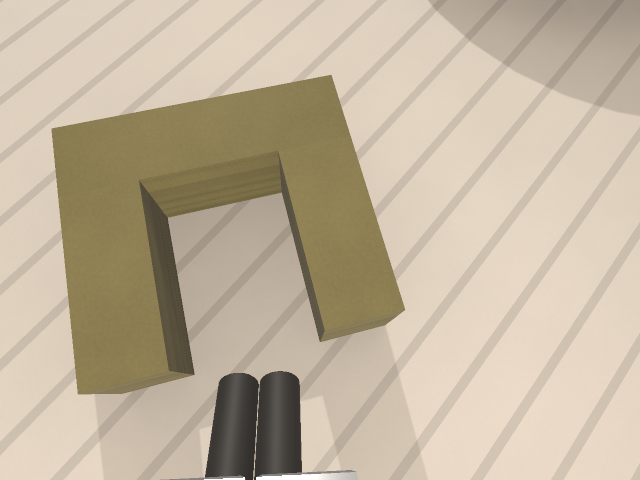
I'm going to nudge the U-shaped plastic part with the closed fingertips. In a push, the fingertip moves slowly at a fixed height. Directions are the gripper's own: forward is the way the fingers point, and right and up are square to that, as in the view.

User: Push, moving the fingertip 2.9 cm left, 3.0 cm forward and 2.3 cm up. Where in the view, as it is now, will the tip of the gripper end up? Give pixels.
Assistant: (155, 242)

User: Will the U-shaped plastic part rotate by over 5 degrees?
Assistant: Yes.
